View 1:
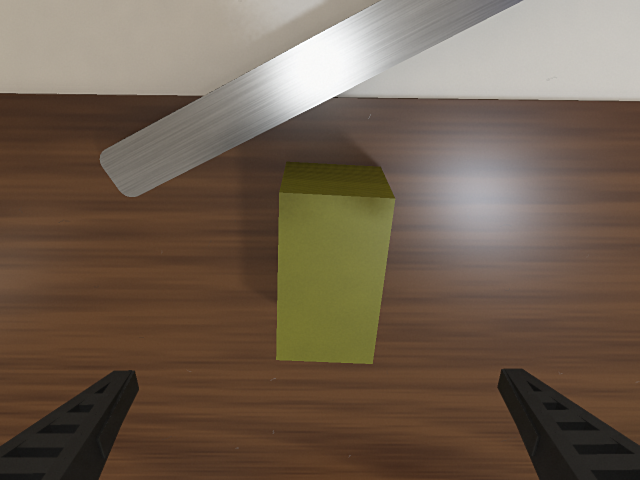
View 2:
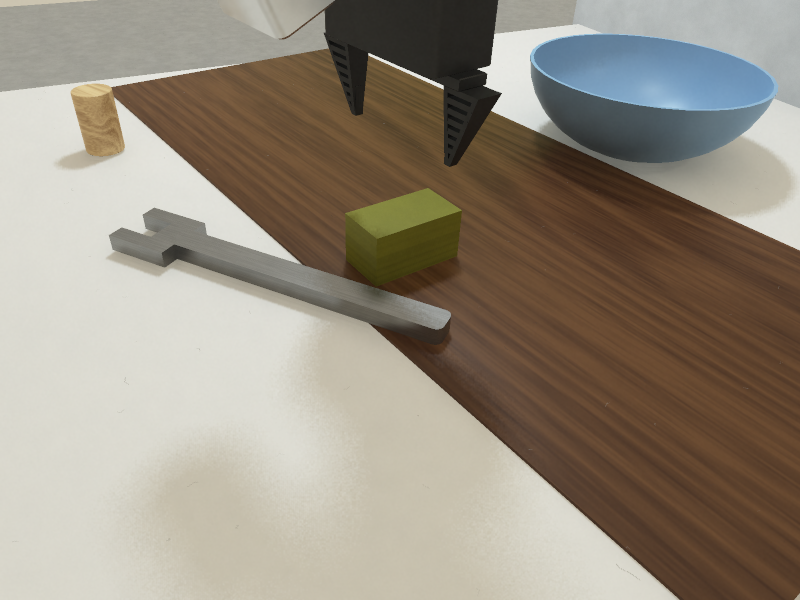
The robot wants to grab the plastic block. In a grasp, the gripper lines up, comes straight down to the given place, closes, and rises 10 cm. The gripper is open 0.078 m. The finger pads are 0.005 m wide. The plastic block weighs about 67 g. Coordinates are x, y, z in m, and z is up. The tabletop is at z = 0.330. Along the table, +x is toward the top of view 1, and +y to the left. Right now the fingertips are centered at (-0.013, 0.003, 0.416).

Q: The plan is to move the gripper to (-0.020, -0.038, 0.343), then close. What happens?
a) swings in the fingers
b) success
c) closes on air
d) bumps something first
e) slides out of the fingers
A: d

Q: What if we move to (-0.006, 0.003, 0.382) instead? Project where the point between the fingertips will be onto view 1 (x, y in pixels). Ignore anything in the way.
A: (318, 273)

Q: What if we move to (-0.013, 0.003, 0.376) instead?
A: (318, 283)

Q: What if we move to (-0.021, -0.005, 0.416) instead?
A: (355, 408)
